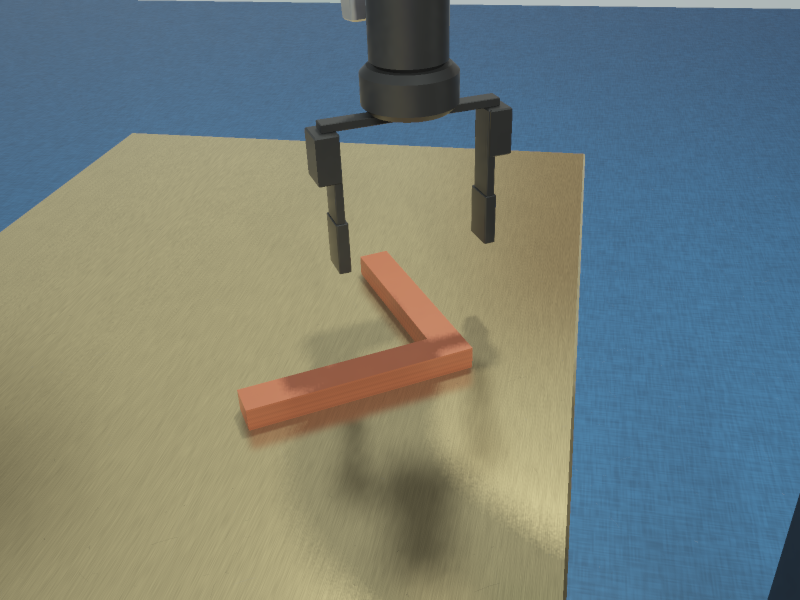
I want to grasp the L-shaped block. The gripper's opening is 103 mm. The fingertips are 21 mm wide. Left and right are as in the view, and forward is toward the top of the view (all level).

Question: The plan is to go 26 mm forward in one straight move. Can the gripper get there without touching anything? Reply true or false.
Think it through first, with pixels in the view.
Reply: Path of the gripper's tip: [413, 250] to [413, 234]
Height above the table: 63 mm to 63 mm
Nothing is in the way.
Answer: true
